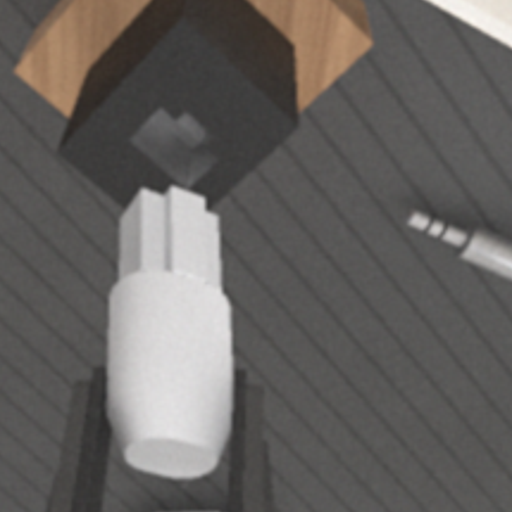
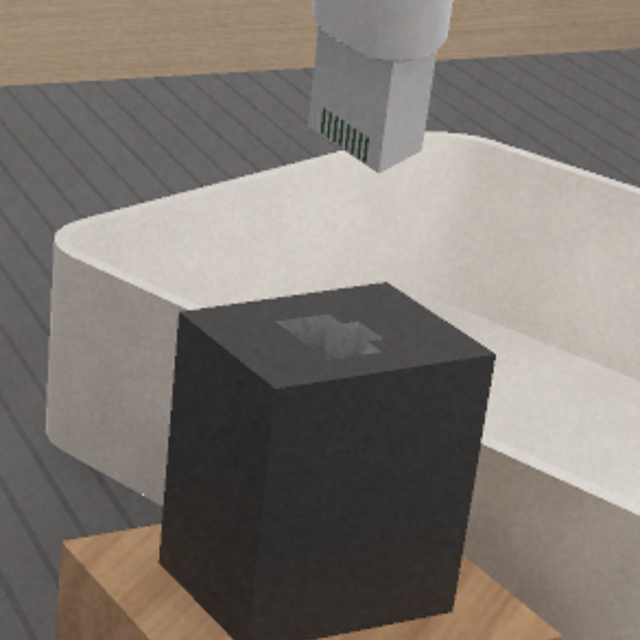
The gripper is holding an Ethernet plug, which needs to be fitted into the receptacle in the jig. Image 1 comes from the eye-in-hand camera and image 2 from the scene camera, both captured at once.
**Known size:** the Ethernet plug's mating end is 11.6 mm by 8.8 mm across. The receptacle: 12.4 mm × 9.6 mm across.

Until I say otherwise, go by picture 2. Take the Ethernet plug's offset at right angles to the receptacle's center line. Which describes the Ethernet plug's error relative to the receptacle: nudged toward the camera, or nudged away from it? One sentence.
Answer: It's nudged away from the camera.
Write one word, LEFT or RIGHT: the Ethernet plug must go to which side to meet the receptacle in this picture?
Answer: LEFT
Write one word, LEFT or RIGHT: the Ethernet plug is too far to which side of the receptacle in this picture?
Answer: RIGHT
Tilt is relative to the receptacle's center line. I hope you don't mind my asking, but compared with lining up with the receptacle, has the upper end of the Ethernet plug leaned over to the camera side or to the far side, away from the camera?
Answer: Camera side
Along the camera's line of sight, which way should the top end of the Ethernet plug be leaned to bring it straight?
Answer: Away from the camera
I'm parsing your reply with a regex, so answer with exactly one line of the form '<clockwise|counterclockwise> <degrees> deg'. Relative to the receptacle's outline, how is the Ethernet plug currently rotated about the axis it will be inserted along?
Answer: counterclockwise 14 deg
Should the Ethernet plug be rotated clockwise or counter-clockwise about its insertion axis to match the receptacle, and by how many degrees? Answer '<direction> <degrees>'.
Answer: clockwise 14
